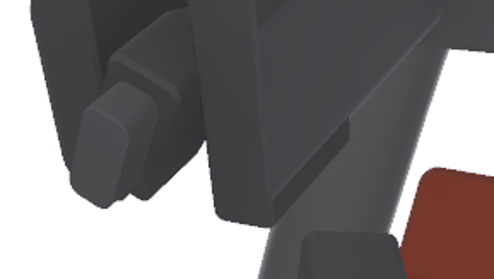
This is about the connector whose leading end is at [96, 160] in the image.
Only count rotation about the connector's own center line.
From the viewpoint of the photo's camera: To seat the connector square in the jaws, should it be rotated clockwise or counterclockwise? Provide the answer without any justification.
counterclockwise

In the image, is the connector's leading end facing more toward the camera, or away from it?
toward
